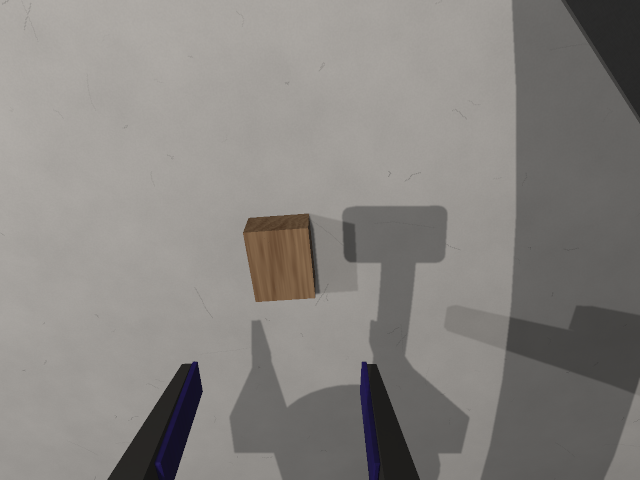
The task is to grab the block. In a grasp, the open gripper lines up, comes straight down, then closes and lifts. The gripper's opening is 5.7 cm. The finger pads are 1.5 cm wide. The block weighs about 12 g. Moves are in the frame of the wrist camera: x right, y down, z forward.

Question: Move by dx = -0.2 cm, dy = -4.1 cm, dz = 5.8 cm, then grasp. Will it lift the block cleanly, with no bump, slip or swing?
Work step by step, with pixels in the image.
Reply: Open fingertips: (230, 254) and (345, 254)
Their height above the table: 1.0 cm
Way in: clear.
The fingers overlap it by 0.7 cm from their tips.
Width at the pads: 3.1 cm
Once gripped, the pads press on it head-on.
Weight: about 12 g
Center of mass: (282, 258), 0.3 cm horizontally from the middle of where it's gripped
The pads can hold that.
Answer: Yes
